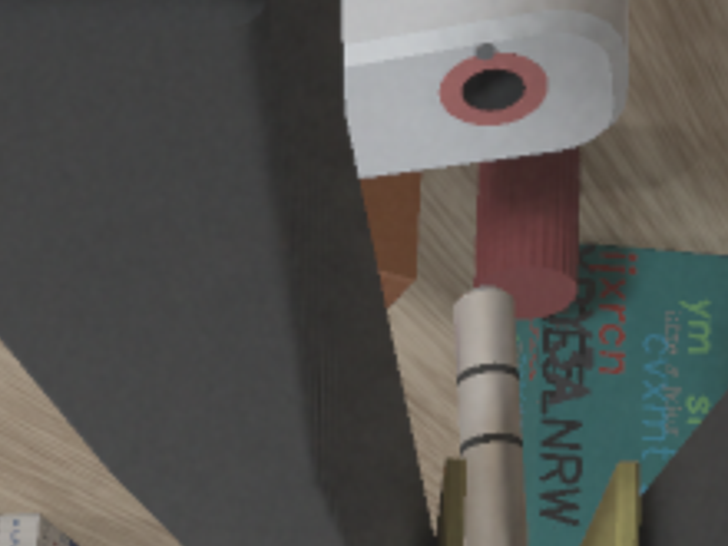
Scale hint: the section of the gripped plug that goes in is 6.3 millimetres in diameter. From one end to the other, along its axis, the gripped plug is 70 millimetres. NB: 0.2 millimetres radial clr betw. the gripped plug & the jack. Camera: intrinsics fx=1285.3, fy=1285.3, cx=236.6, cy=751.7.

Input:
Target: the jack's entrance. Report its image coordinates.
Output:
(493, 90)
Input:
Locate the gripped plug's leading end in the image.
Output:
(483, 297)
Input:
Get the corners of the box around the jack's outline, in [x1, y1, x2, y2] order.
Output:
[461, 68, 525, 111]
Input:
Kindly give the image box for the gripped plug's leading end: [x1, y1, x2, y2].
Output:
[462, 286, 504, 307]
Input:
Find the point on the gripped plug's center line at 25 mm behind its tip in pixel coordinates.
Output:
(495, 523)
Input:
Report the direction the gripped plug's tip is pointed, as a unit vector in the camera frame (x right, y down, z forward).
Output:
[-0.02, -0.99, 0.16]
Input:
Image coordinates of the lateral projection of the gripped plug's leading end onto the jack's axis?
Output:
(485, 277)
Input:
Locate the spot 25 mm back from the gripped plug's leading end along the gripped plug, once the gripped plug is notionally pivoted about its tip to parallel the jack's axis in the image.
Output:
(474, 522)
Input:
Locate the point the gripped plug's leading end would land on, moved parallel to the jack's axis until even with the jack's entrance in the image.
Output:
(490, 114)
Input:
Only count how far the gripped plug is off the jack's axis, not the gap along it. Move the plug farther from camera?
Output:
No
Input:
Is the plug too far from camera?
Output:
Yes
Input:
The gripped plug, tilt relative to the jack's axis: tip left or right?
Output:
left
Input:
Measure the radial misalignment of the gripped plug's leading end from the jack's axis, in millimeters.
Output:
3.9 mm
